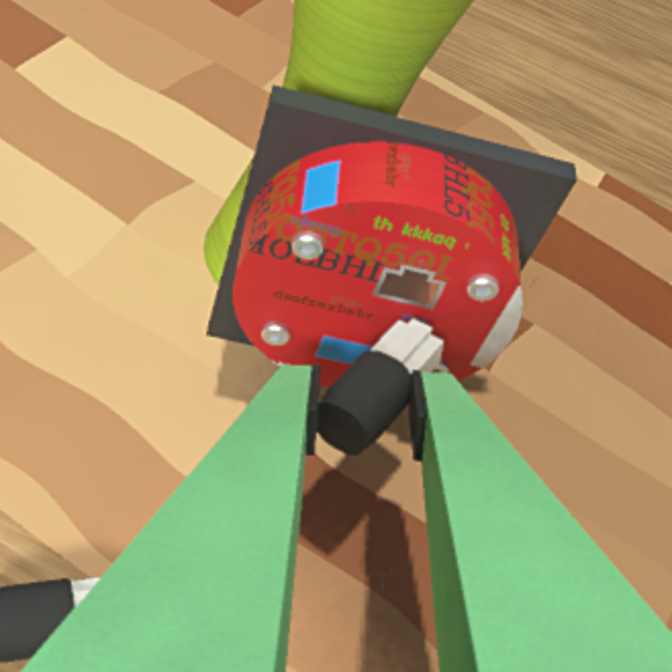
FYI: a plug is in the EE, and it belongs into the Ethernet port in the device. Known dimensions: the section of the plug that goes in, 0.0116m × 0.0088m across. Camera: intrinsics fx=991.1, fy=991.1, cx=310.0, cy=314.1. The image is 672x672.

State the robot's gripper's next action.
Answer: Tilt the plug's back end 28.4 degrees right and 11.6 degrees farther from the camera, pivoting on its tip. Roll it 13.6 degrees clockwise, as seen from its back end. Move the plug 3 mm left and 12 mm closer to the camera. Then push it straight in.
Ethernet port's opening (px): (408, 288)
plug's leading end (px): (419, 340)
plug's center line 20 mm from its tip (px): (374, 390)
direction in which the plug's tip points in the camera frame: [0.56, -0.52, 0.65]
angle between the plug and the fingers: 34.9 degrees
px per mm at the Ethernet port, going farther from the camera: 3.1
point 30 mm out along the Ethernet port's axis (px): (405, 397)
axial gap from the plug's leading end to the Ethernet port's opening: 5 mm
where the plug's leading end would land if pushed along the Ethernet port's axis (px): (419, 325)
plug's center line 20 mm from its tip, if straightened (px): (418, 411)
